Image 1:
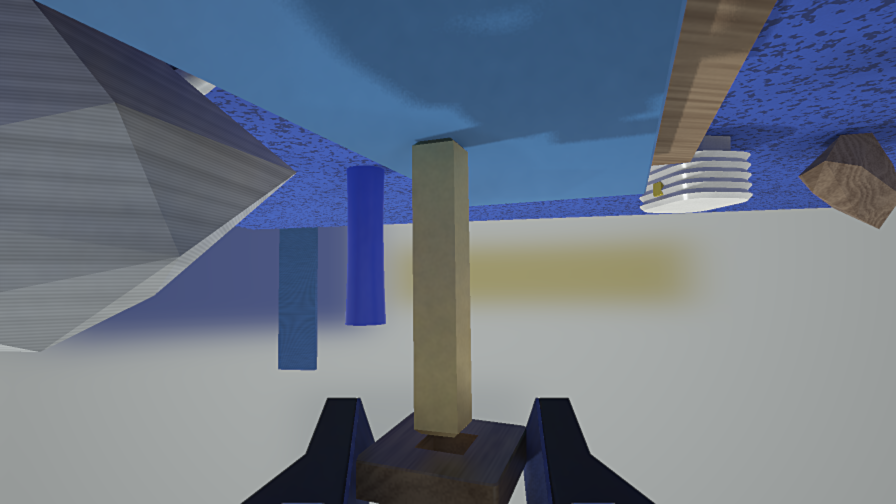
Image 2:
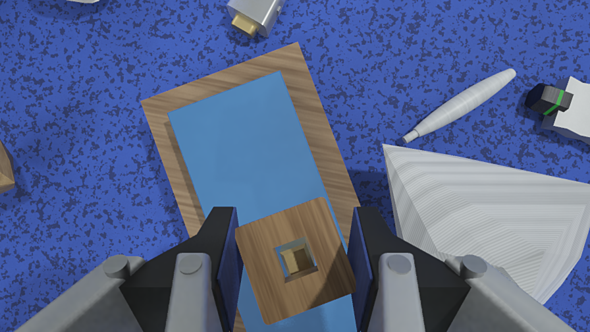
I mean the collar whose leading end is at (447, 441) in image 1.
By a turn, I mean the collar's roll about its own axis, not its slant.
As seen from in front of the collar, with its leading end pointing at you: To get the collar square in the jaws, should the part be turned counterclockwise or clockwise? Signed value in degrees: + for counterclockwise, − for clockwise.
20

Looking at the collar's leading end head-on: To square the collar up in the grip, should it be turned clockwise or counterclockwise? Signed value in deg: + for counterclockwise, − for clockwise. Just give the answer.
20
